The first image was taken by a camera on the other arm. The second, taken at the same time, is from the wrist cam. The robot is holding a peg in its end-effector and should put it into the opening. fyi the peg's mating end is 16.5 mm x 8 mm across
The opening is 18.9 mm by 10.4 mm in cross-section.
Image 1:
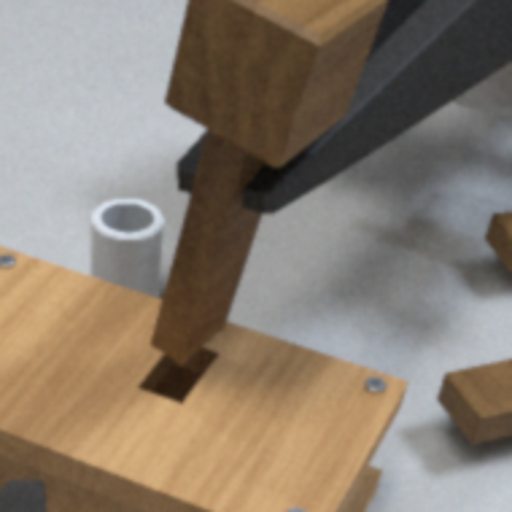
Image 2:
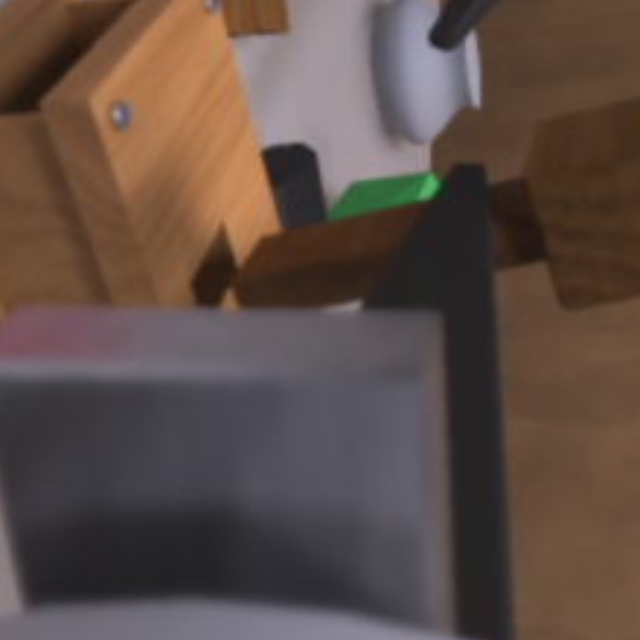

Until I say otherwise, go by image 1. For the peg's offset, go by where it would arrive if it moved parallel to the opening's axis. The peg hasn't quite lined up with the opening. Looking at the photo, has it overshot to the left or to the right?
It has overshot to the right.

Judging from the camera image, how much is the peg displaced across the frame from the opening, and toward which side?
1.1 mm toward the right

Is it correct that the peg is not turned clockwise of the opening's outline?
No

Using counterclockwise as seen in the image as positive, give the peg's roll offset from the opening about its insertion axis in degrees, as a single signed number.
-8

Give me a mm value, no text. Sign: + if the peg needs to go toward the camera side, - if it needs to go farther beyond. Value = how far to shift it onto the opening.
2.2

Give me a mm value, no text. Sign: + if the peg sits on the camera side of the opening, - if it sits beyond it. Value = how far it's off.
-2.2

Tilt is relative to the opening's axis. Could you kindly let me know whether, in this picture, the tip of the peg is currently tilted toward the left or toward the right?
The tip is tilted toward the left.

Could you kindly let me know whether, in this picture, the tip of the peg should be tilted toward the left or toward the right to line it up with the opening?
The tip should be tilted toward the right.

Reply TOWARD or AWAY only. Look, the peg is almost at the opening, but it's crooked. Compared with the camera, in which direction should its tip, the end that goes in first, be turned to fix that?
TOWARD

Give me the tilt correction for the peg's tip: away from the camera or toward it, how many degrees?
Toward the camera, 3°
